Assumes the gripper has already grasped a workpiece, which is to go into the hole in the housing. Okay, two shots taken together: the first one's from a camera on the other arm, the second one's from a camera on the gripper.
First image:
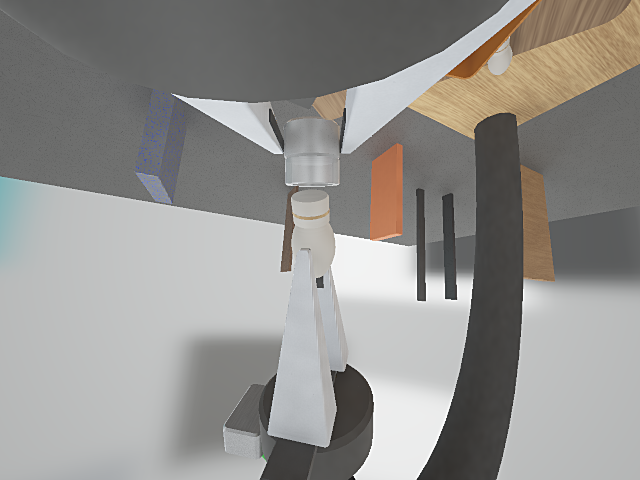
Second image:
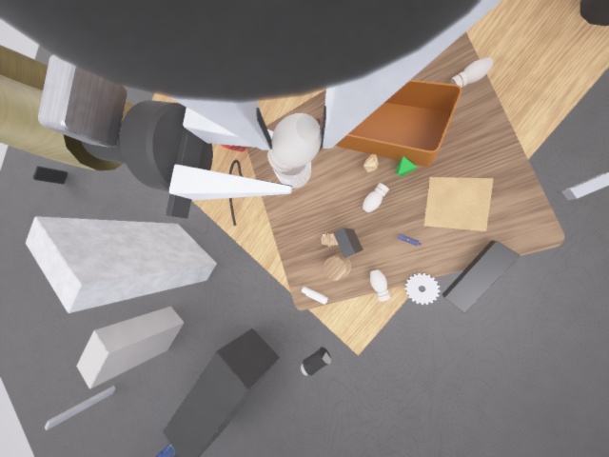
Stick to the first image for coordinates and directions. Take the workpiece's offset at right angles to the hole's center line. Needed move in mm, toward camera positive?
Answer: -5.8 mm
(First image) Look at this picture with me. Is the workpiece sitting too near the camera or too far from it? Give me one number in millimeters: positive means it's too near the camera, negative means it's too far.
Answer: +5.8 mm
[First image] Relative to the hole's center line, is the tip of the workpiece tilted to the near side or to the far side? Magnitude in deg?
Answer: Near side, 22°
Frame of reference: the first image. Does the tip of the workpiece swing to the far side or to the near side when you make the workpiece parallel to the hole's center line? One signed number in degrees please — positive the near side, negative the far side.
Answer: -22
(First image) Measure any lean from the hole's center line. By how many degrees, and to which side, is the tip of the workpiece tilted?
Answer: 3° to the left
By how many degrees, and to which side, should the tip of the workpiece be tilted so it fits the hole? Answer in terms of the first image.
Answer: 3° to the right
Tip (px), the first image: [309, 195]
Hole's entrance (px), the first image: [312, 184]
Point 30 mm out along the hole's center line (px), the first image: [313, 234]
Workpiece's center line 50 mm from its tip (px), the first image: [315, 265]
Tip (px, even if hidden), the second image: [281, 157]
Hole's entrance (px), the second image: [290, 160]
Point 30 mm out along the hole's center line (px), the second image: [286, 144]
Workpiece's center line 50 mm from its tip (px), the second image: [304, 132]
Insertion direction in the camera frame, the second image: [0.00, 0.00, 1.00]
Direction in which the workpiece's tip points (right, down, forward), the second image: [-0.37, -0.03, 0.93]
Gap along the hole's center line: 6.4 mm
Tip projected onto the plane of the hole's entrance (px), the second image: [283, 160]
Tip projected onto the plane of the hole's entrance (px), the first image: [309, 184]
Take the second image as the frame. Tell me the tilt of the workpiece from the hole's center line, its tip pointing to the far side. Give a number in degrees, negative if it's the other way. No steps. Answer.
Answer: +9
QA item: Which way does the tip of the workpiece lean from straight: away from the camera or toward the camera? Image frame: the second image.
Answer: The tip leans 9° away from the camera.
